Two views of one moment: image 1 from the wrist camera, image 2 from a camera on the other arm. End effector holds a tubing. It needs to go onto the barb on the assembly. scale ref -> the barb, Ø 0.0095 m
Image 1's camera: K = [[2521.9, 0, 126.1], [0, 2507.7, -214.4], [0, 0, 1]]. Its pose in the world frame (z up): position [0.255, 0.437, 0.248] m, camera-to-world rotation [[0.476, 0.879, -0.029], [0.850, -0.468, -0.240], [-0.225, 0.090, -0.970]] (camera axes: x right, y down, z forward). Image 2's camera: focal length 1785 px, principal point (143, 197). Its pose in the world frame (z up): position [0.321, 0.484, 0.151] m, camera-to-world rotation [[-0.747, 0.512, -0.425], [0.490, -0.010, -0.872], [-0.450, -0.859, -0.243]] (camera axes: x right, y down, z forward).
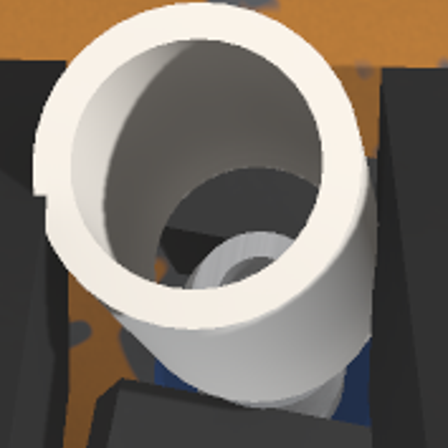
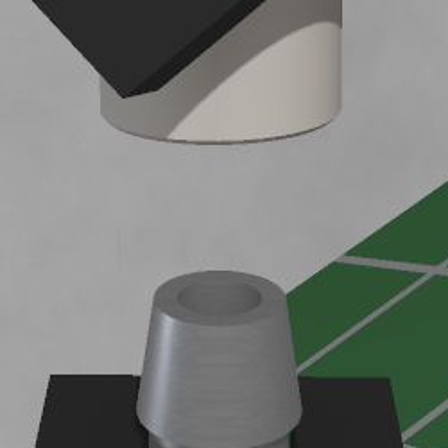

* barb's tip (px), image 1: (261, 301)
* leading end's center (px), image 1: (255, 267)
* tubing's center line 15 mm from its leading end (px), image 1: (224, 213)
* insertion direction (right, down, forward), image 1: [0.07, 0.34, 0.94]
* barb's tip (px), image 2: (219, 297)
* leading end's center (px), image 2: (220, 112)
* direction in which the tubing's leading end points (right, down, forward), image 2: [0.03, 0.95, 0.31]
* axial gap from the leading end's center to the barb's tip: 11.0 mm
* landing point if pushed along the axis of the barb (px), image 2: (219, 297)
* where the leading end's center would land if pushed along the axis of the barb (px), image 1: (260, 301)

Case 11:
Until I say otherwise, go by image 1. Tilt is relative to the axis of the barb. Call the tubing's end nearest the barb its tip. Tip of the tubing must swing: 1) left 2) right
1

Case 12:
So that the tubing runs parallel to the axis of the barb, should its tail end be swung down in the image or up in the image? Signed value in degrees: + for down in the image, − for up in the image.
0

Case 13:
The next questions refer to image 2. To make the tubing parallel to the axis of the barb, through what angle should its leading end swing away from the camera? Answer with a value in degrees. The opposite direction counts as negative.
+4
